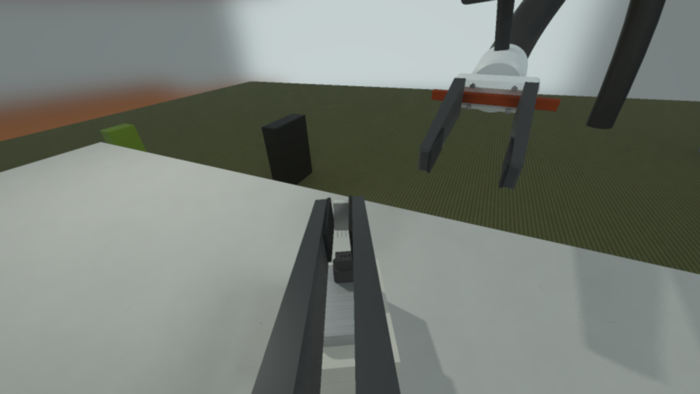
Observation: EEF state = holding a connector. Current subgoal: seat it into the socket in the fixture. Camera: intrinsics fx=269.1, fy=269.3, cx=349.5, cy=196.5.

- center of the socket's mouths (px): (345, 255)
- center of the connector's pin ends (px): (341, 237)
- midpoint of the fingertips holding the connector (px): (341, 209)
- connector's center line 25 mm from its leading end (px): (341, 202)
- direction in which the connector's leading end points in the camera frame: [0.00, 0.85, 0.52]

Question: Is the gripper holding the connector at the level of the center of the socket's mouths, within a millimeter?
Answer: no
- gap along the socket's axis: 16 mm
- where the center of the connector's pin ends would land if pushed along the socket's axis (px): (343, 256)
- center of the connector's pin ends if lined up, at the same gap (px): (344, 236)

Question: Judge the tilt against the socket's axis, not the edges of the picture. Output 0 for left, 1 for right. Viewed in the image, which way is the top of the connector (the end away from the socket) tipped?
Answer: 1

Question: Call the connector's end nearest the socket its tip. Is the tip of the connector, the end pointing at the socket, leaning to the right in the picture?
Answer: No

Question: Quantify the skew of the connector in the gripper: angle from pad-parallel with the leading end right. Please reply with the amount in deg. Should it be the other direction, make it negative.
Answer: -5.5

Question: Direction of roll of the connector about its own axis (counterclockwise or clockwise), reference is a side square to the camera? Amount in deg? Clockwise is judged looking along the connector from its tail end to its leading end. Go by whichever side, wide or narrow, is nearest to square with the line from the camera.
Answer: Hard to tell from this view: probably between 17.0° clockwise and 19.0° counterclockwise. A closer look or another angle would help.

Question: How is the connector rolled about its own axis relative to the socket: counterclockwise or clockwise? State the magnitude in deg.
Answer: Can't tell exactly from this view: probably between 14.0° clockwise and 22.0° counterclockwise. I'd look again from closer, or from another side.
